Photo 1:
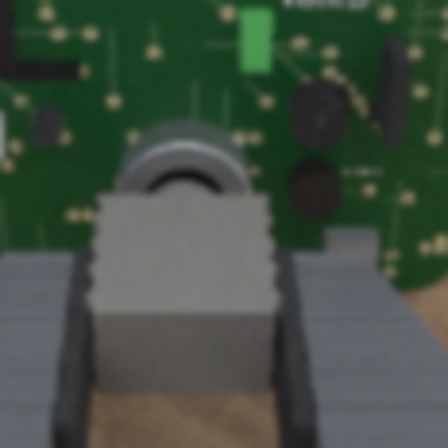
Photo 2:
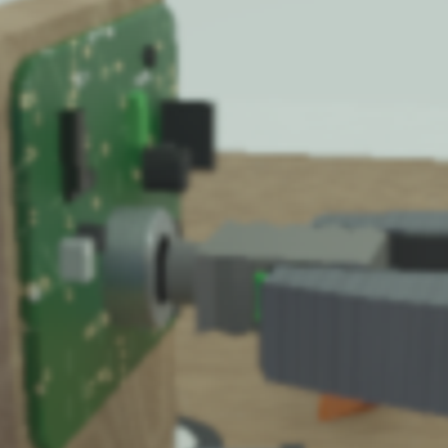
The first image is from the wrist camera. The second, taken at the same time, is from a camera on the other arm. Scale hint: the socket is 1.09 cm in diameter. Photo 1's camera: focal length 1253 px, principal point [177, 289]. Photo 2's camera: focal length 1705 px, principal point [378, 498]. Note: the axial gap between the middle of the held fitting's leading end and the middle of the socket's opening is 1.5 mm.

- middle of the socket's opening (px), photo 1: [184, 204]
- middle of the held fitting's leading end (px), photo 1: [182, 212]
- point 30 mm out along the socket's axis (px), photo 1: [185, 343]
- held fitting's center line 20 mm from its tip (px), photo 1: [183, 301]
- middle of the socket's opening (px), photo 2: [163, 269]
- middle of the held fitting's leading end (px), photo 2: [173, 272]
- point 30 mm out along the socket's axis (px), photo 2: [367, 281]
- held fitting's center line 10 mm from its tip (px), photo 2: [240, 276]
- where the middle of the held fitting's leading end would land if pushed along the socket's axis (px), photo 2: [163, 272]
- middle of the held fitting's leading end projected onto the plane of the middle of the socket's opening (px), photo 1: [182, 207]
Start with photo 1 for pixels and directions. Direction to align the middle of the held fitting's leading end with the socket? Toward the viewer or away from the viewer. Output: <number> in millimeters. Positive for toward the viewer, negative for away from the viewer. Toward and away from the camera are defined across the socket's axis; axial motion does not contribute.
0.3
